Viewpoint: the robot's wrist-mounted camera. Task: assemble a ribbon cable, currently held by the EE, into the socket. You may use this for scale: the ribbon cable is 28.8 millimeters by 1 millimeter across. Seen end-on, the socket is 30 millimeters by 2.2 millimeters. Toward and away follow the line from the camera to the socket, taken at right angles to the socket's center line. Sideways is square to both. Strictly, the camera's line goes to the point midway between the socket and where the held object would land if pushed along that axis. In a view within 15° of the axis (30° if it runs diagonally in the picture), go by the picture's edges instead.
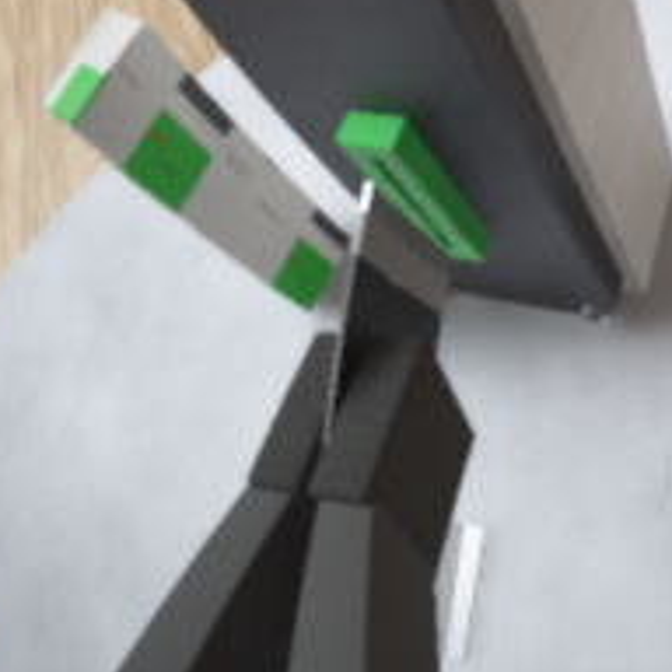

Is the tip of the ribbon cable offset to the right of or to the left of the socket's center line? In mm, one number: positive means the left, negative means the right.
-0.4
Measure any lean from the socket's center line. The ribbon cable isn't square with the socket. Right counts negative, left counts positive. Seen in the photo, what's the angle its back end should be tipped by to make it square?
8.8°
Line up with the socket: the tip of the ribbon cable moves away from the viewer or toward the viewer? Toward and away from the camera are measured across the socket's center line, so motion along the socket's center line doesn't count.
Away
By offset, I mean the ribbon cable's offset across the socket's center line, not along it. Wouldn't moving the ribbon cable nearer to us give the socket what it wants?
No
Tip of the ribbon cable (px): [413, 223]
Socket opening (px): [415, 209]
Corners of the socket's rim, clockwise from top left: [368, 159], [380, 160], [456, 250], [445, 248]
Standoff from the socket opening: 3.7 mm
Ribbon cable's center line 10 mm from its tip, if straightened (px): [392, 285]
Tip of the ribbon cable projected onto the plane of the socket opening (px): [421, 201]
